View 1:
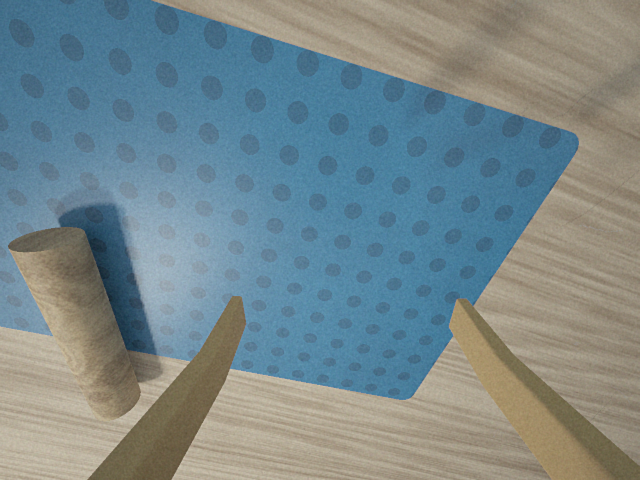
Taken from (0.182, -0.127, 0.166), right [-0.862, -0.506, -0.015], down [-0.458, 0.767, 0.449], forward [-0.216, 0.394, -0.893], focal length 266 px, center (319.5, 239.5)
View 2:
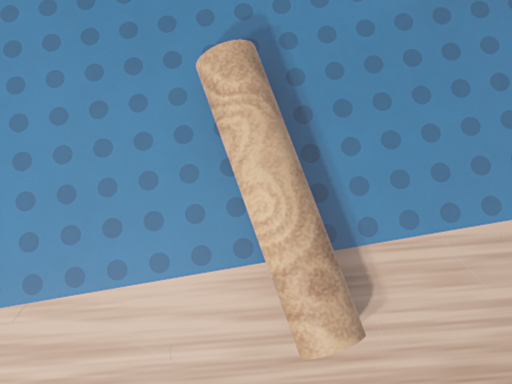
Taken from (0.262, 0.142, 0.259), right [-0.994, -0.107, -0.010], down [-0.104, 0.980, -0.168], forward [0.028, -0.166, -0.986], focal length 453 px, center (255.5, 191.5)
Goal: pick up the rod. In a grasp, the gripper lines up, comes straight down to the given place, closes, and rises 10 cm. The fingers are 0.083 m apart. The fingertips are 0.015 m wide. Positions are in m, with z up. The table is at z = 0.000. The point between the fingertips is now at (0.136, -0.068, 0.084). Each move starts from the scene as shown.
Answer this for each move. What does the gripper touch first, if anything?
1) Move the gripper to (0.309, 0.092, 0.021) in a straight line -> The rod
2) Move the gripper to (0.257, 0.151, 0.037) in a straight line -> Nothing
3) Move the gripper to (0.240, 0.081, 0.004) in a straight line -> The rod
